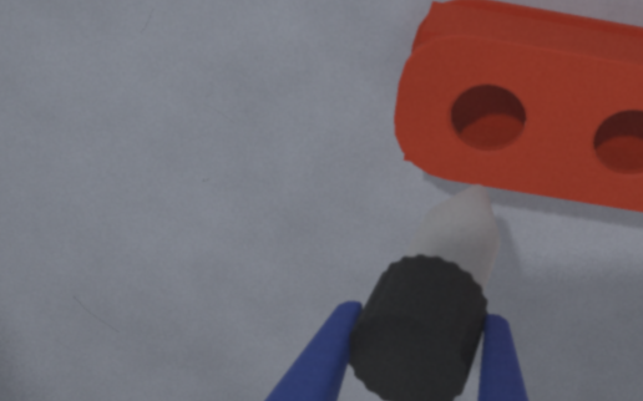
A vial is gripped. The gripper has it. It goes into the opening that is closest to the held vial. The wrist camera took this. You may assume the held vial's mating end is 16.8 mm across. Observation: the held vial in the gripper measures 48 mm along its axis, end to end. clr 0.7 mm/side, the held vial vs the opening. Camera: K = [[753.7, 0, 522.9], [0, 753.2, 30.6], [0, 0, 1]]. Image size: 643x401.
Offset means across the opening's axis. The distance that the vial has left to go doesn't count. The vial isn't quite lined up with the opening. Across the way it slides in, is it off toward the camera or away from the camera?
away

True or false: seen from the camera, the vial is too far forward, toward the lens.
False

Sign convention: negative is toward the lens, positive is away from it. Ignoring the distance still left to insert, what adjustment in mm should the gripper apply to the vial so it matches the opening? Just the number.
-9.1

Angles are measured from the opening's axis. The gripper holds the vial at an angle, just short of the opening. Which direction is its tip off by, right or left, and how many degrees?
Right, 10.2 degrees

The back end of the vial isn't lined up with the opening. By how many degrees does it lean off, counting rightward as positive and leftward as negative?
-10.2°
